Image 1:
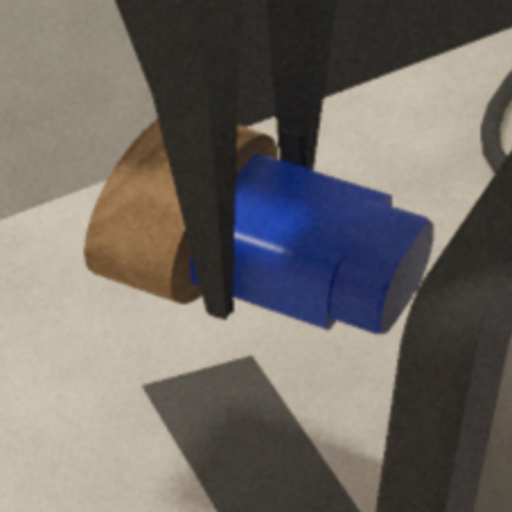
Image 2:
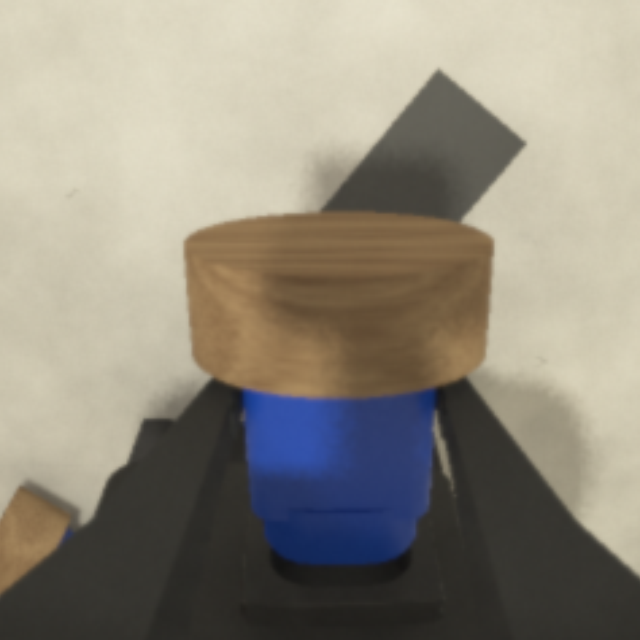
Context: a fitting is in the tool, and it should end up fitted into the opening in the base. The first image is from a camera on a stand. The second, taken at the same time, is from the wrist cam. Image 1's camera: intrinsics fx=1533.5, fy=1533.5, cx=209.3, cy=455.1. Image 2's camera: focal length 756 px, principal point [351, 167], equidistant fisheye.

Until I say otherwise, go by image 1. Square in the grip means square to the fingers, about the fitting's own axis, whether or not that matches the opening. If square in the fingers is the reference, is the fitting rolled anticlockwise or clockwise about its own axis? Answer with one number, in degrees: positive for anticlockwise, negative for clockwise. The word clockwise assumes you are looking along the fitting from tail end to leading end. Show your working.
Across its leading end, its midline runs from [403, 311] to [413, 242]
Square in the fingers, that would run from [403, 310] to [412, 243]
So it's rolled about 1° anticlockwise
Answer: 1
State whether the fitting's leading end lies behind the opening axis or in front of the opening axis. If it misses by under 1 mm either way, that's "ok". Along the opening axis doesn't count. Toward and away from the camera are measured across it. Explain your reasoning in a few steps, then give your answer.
Image 1: leading end at [408, 277], opening at [456, 315]
Image 2: leading end at [340, 533], opening at [340, 554]
Let g be the gap along the axis, d the offset away from image 1's camera, and s the offset downward in image 1
s ≈ -4.4 mm
In image 1 it looks 12.4 mm out along the axis: 0.98 g - 0.2 d = 12.4
In image 2 it looks -0.1 mm across the axis (right is positive): 0.76 d - 0.65 s = -0.1
Solving: g = 11.9 mm, d = -3.9 mm
Answer: In front
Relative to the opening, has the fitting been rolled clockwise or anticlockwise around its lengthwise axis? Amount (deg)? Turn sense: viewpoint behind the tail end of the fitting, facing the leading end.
Clockwise, 1 degree
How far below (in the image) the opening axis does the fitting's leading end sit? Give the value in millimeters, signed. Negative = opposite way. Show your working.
Leading end at [408, 277], opening at [456, 315]
Gap along the axis ≈ 11.9 mm
Pushed straight in, it lands at [460, 294]
Its miss has a component of 20.6 px toward the top of the picture
Scale that way ≈ 4.72 px/mm
Offset = 20.6 / 4.72 = 4.4 mm
Answer: -4.4
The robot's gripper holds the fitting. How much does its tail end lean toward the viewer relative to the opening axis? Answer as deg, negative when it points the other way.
0
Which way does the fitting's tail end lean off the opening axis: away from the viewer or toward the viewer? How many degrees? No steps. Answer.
0 degrees
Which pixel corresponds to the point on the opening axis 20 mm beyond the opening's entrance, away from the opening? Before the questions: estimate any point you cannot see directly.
[371, 286]
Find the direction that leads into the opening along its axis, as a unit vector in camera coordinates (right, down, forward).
[0.89, 0.34, -0.31]
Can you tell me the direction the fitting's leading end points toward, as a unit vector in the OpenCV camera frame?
[0.89, 0.34, -0.31]
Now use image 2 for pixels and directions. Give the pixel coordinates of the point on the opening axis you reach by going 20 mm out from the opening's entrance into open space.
[340, 486]
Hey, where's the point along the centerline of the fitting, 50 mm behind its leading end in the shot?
[339, 321]
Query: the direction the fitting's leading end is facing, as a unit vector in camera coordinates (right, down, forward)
[0.00, 0.97, 0.25]
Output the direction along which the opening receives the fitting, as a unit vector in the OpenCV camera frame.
[0.00, 0.97, 0.25]
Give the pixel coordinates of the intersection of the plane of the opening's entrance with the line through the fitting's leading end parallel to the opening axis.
[340, 572]
